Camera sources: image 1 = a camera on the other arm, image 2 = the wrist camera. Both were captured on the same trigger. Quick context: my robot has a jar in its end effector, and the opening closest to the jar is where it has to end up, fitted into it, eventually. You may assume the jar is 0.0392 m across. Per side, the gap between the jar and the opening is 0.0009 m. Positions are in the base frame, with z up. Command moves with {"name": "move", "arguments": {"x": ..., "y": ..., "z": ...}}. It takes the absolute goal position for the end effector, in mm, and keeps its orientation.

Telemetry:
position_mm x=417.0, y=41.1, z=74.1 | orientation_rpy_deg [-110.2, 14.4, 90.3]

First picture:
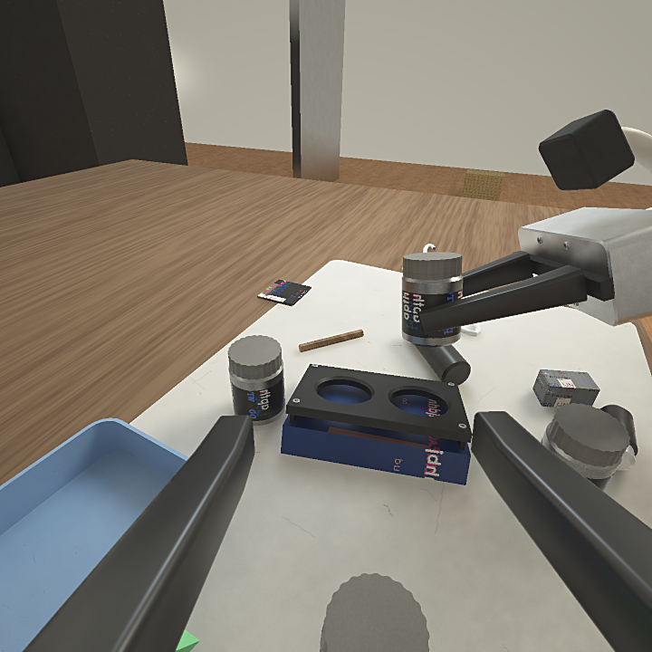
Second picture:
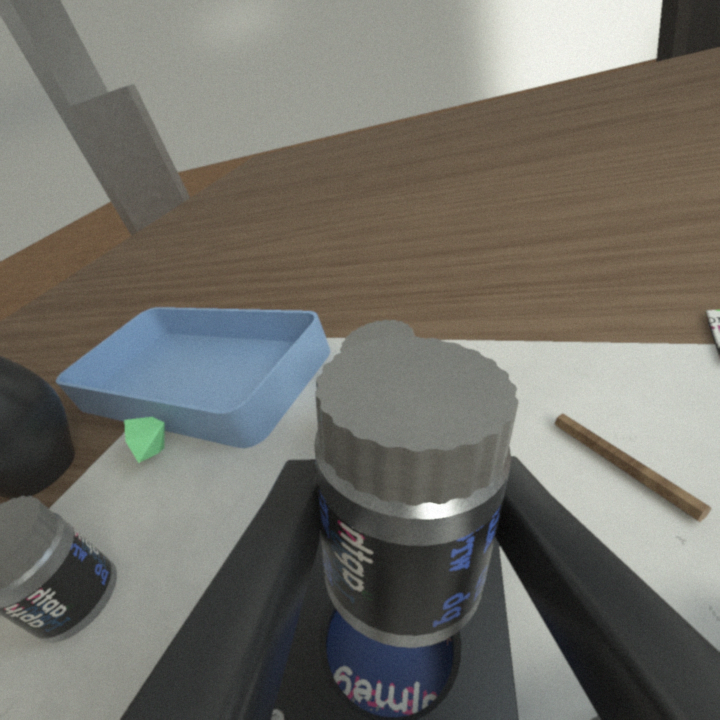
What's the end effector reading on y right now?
41.1 mm
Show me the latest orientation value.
[-110.2, 14.4, 90.3]
